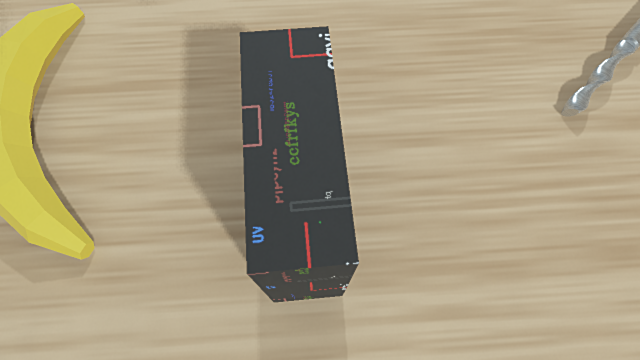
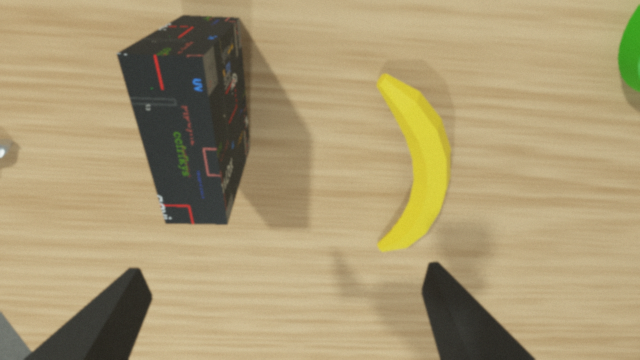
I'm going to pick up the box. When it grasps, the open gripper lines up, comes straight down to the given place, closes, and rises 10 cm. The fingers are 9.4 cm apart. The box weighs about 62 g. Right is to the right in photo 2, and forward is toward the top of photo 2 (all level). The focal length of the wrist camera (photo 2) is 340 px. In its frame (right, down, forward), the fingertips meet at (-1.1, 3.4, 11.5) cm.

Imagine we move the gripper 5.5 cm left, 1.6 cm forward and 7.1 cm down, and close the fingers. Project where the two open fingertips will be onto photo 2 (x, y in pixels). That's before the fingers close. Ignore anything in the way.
(78, 140) and (276, 138)

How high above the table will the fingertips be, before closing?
7.7 cm

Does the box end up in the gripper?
Yes

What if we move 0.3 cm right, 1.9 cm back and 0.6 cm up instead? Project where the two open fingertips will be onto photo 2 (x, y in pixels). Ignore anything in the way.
(164, 329) and (428, 323)
